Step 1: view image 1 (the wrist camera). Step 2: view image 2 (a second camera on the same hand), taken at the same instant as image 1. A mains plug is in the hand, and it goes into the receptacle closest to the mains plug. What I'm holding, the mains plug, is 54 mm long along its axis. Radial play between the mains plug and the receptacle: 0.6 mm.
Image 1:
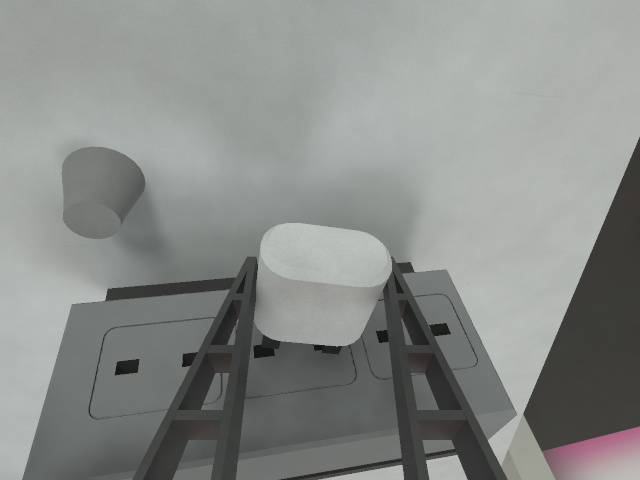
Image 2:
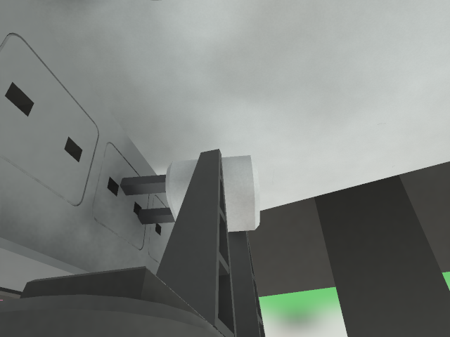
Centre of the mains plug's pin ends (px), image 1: (300, 346)
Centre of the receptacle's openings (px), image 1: (293, 347)
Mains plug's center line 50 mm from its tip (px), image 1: (326, 257)
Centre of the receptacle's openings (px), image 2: (126, 199)
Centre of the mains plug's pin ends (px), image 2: (132, 203)
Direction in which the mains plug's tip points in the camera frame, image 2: [-1.00, 0.08, 0.04]
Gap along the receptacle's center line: 2 mm
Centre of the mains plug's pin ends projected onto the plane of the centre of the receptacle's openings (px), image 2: (128, 203)
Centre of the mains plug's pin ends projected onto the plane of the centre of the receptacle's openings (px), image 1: (300, 348)
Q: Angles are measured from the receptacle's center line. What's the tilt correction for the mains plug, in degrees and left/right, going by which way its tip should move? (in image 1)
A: 6° right
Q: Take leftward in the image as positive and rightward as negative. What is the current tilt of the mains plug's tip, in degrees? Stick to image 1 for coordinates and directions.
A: 6°
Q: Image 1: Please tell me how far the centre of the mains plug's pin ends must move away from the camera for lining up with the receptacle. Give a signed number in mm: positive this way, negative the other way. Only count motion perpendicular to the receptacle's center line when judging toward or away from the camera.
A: 1
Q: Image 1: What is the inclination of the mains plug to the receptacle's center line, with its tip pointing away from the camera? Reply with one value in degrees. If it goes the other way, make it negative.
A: -1
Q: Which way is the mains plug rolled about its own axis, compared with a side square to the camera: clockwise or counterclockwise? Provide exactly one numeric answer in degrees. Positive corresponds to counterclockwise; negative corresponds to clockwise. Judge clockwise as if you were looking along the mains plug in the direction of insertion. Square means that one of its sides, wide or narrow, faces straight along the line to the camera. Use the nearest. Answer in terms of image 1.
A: 13
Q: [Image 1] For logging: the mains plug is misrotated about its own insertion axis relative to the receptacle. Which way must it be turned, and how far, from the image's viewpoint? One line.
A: counterclockwise 10 degrees
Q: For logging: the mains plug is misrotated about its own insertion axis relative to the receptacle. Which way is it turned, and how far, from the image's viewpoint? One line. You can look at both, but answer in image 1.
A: clockwise 10 degrees
